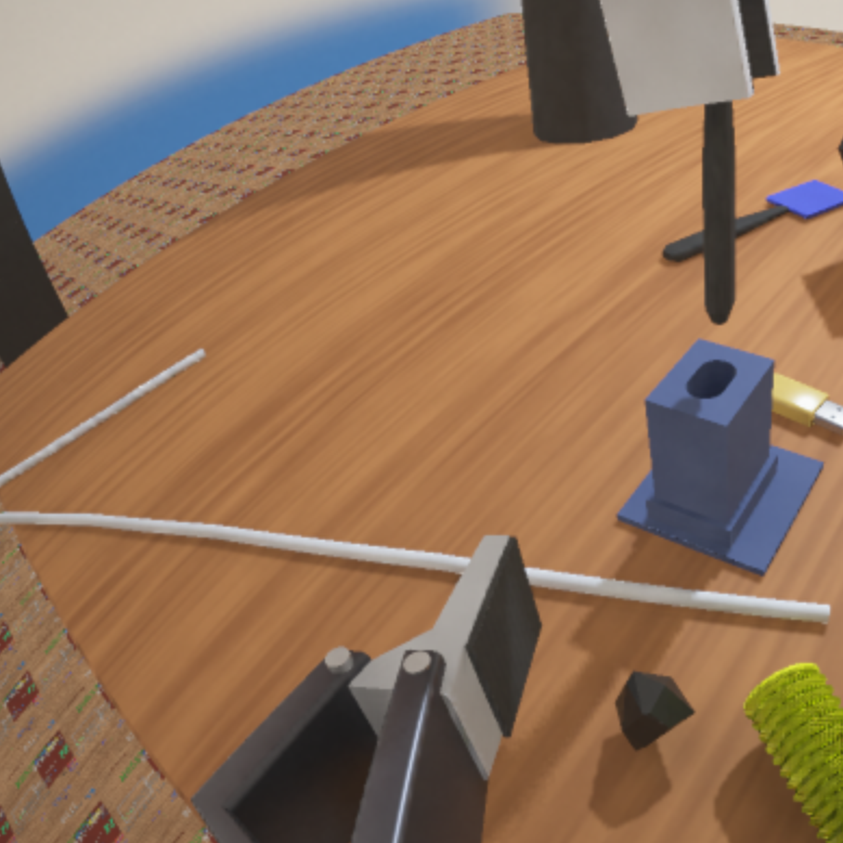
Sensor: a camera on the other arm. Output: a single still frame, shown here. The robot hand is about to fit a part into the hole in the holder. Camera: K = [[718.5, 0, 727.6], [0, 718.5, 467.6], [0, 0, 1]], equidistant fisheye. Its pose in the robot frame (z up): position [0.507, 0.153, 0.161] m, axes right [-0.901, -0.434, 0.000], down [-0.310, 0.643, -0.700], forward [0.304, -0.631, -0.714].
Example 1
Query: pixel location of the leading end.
[720, 317]
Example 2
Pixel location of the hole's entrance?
[711, 378]
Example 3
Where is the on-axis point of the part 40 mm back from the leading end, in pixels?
[719, 159]
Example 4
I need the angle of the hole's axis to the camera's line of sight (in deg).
52 degrees
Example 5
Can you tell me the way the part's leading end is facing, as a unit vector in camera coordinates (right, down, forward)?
[0.01, 0.79, 0.62]
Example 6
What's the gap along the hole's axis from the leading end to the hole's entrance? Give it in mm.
16.5 mm
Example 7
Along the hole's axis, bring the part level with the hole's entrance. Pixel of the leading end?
[721, 370]
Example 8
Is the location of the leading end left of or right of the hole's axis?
Right
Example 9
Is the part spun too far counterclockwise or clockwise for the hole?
Counterclockwise
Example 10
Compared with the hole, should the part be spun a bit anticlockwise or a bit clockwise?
clockwise
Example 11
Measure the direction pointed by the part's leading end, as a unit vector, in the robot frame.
[-0.06, 0.12, -0.99]
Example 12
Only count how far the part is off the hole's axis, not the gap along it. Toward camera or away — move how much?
3.4 mm toward the camera.
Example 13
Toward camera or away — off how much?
3.4 mm away from the camera.
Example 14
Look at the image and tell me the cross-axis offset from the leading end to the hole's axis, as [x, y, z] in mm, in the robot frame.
[0.7, 4.1, 0.0]
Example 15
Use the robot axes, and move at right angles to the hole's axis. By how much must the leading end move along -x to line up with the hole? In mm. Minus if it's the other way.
-0.7
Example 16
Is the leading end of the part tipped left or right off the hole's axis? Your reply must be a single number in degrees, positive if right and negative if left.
0
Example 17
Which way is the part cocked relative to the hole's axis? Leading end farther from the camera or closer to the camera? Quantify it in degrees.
Closer, 8 degrees
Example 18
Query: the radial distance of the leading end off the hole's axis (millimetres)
4.2 mm
